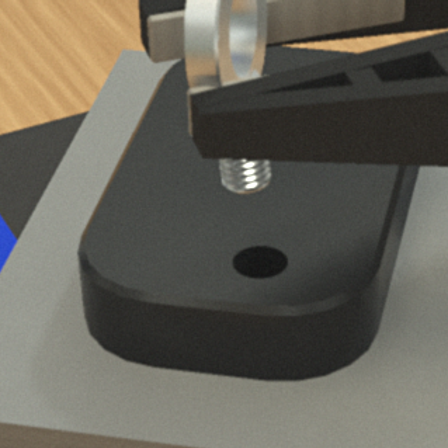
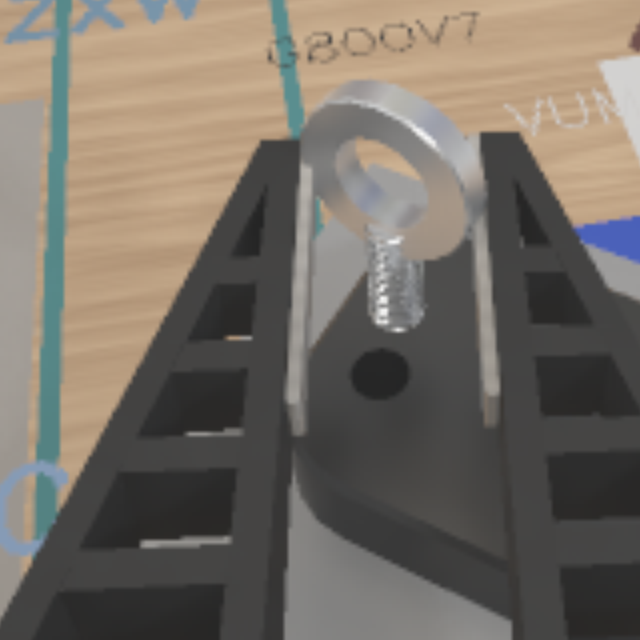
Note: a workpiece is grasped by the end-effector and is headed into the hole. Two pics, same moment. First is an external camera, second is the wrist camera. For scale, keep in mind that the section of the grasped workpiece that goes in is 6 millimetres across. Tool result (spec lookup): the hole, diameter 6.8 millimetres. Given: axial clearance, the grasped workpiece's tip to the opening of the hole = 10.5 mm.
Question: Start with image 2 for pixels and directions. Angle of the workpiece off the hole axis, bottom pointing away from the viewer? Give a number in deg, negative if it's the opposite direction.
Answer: -5
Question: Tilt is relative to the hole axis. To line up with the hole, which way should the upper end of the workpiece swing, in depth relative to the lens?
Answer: Toward the lens
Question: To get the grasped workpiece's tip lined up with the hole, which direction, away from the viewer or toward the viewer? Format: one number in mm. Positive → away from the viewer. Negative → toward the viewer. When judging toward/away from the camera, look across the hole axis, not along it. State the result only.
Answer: -0.6
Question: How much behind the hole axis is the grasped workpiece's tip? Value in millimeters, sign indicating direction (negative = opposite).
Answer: 0.6
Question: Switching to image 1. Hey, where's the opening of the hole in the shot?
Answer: (260, 262)
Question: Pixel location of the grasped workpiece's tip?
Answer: (247, 179)
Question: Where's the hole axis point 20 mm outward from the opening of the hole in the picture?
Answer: (256, 119)
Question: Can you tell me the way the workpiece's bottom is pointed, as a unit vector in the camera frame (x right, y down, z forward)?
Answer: [0.10, 0.76, 0.64]
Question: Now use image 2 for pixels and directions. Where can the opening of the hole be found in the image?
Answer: (380, 373)
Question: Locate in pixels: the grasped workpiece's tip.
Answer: (397, 311)
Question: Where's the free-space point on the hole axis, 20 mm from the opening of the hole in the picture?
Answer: (372, 262)
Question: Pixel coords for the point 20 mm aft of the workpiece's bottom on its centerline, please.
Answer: (391, 176)
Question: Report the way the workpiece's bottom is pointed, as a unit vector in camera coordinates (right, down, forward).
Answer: [0.00, 0.80, 0.60]
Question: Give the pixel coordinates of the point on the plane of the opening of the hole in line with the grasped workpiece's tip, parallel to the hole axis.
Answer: (400, 367)
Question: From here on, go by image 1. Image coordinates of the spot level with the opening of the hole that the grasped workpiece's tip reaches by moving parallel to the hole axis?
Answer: (249, 252)
